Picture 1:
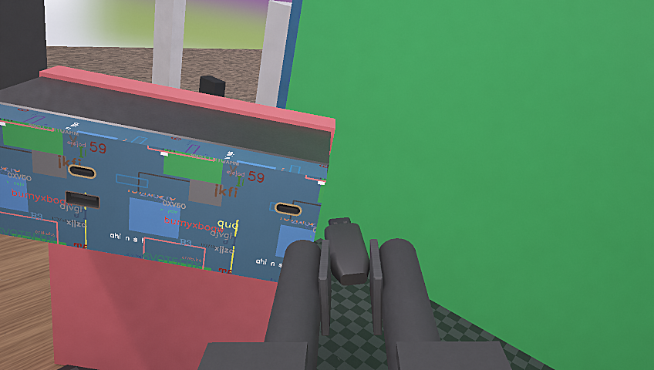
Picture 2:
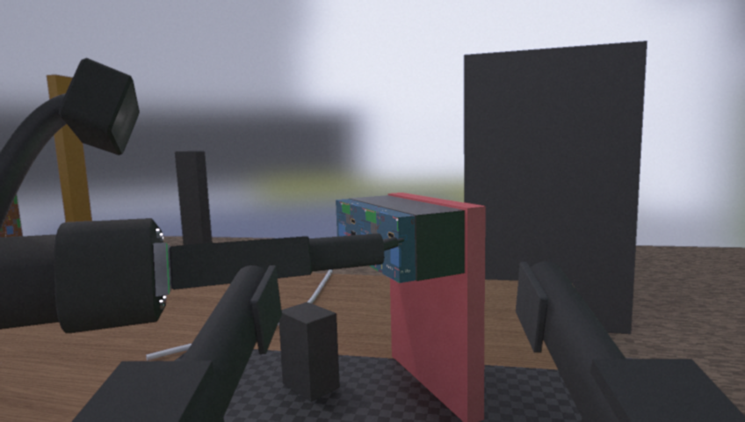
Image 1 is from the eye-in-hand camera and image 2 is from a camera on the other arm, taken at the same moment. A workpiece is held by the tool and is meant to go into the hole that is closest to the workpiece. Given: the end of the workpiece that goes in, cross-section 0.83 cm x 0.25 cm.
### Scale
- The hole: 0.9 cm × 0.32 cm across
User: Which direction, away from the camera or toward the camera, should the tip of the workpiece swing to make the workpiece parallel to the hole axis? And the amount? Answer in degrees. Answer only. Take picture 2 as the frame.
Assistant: Toward, 8°
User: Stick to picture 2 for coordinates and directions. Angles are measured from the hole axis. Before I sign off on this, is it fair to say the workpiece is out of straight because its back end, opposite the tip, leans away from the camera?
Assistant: No
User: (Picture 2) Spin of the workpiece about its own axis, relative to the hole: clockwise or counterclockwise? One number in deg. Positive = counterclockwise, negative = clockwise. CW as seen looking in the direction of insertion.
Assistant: 13
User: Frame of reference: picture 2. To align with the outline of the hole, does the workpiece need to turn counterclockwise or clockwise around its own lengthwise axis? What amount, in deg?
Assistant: Clockwise, 13°
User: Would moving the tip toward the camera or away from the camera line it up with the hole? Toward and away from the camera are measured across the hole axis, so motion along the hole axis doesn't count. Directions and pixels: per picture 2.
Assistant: Away
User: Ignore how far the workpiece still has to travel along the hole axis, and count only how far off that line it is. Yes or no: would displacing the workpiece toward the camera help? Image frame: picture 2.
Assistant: No
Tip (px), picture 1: x=339, y=220
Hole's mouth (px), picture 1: x=288, y=209
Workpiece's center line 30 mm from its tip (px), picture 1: x=352, y=273
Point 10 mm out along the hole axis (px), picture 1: x=285, y=221
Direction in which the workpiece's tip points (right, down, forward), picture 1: [-0.12, -0.51, 0.85]
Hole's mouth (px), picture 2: x=391, y=235
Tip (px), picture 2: x=401, y=240
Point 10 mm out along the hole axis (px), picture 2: x=378, y=236
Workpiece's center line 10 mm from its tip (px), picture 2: x=389, y=243
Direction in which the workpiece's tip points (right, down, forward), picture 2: [0.82, -0.20, 0.53]
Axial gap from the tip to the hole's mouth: 1.8 mm
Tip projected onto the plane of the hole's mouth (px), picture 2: x=403, y=239
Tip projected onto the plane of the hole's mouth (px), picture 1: x=339, y=218
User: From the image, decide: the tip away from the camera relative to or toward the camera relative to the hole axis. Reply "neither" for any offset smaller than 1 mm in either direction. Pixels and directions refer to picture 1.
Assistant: Away
